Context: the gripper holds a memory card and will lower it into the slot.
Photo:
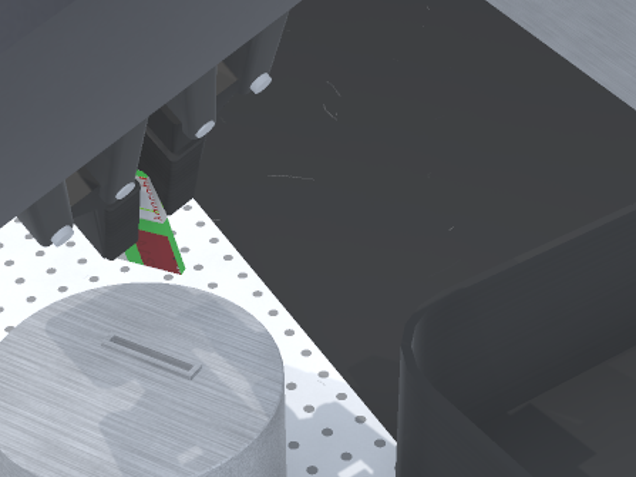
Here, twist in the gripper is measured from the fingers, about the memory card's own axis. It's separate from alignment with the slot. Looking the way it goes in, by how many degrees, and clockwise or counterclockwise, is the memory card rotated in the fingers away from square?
It's rotated 25° counterclockwise away from square.

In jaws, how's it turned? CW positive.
-25°

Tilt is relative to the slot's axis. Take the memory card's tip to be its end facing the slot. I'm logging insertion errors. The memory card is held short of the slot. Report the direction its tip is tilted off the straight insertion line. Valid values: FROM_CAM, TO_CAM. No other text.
FROM_CAM

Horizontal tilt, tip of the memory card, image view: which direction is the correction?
Left

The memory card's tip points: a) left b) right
b
